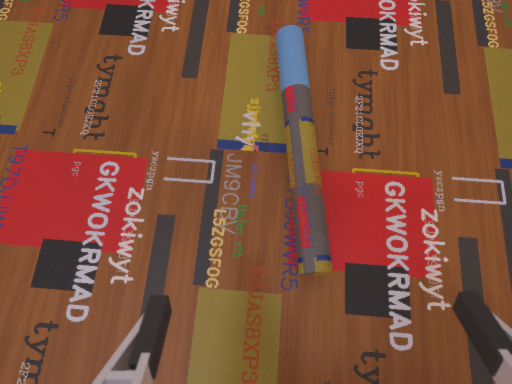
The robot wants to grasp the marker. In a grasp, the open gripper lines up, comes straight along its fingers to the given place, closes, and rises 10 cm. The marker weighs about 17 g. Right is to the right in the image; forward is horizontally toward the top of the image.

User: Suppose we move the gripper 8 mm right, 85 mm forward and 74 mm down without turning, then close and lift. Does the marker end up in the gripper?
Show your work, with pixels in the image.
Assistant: Open fingertips: [229, 140] and [371, 138]
Their height above the table: 8 mm
Way in: clear.
The fingers overlap it by 15 mm from their tips.
Width at the pads: 15 mm
Once gripped, the pads press on it head-on.
Weight: about 17 g
Center of mass: [301, 140]
The pads can hold that.
Answer: Yes.

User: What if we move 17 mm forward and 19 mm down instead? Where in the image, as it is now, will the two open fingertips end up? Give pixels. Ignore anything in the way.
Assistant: [188, 251] and [416, 248]

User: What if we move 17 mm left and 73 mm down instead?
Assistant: [171, 307] and [336, 305]

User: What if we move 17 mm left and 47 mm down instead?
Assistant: [154, 306] and [348, 304]

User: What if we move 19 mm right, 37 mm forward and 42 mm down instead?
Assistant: [247, 210] and [433, 208]

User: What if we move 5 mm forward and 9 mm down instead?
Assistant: [179, 285] and [436, 282]

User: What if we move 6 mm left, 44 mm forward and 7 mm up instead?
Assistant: [157, 141] and [419, 137]
